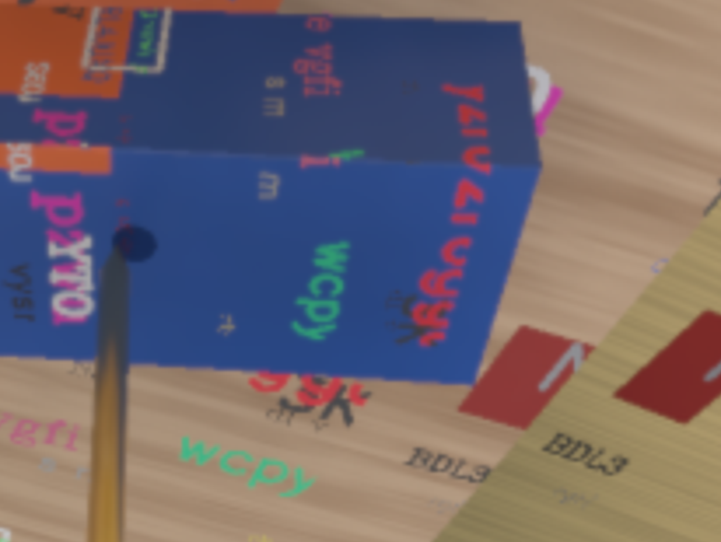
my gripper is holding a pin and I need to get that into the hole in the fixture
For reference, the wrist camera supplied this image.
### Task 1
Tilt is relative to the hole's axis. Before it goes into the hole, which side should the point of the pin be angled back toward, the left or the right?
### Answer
It should be angled back toward the right.
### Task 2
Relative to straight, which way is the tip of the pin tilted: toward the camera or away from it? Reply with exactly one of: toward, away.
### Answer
away
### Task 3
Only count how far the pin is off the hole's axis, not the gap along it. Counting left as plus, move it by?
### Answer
-2.4 mm
